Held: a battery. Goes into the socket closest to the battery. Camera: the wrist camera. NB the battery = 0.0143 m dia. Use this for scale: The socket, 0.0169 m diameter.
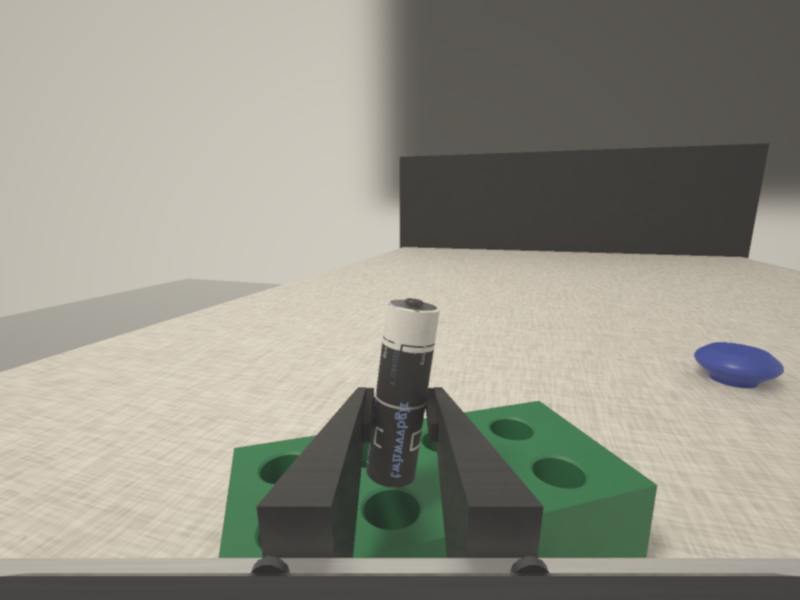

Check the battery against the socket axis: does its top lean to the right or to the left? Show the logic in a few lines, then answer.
Leading end at (390,473)
50 mm back along its center line: (413,304)
If it were straight, that would be at (389,304)
The difference has a component of 24.1 px to the right
At about 3.78 px/mm, that's 24.1 / 3.78 = 6.4 mm
Its top leans asin(6.4 / 50) = 7° that way, so its leading end points to the left
So: right

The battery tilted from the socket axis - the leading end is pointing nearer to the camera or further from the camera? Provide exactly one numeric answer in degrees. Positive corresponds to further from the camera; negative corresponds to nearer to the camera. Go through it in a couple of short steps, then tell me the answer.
If it were straight, the battery would be seen about 55° from end-on
It's seen about 57° from end-on
Its top leans 57 - 55 = 2° further from the camera, so its leading end points nearer to the camera
So: -2

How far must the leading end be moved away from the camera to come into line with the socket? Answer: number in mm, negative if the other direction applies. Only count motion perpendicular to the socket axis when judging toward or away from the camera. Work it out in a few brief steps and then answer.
Leading end at (390,473), socket at (391,506)
Gap along the axis ≈ 11.3 mm
Pushed straight in, it lands at (390,507)
Its miss has a component of 0.7 px nearer to the camera
Scale that way ≈ 2.38 px/mm
Offset = 0.7 / 2.38 = 0.3 mm
So: 0.3
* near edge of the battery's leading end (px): (390,488)
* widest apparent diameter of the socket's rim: 57 px
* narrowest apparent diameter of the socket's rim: 40 px
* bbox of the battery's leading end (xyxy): [366, 459, 415, 488]
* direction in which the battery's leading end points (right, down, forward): [-0.13, 0.97, 0.18]
